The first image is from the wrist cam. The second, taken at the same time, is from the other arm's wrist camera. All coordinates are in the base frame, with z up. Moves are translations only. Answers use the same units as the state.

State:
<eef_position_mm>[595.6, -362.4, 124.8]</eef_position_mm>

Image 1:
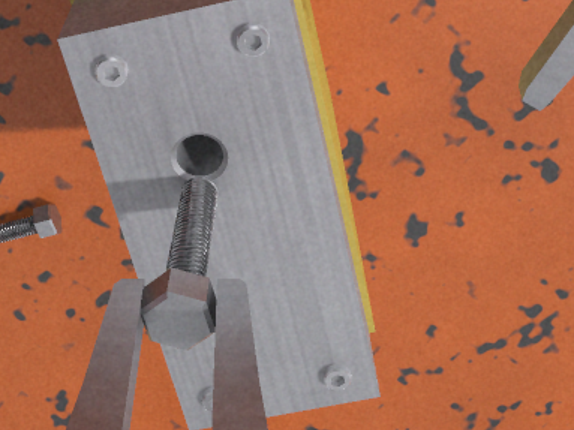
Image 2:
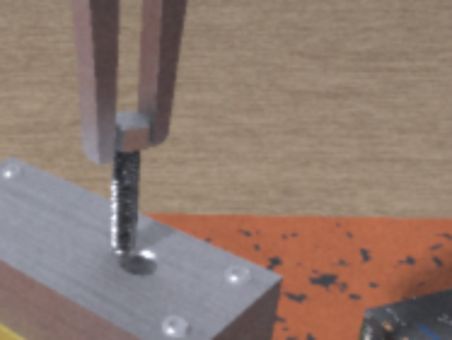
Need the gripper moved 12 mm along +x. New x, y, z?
[607.6, -362.4, 124.8]

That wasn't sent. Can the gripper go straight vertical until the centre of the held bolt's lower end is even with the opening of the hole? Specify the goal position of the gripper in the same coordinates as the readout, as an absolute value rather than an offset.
[595.6, -362.4, 124.4]
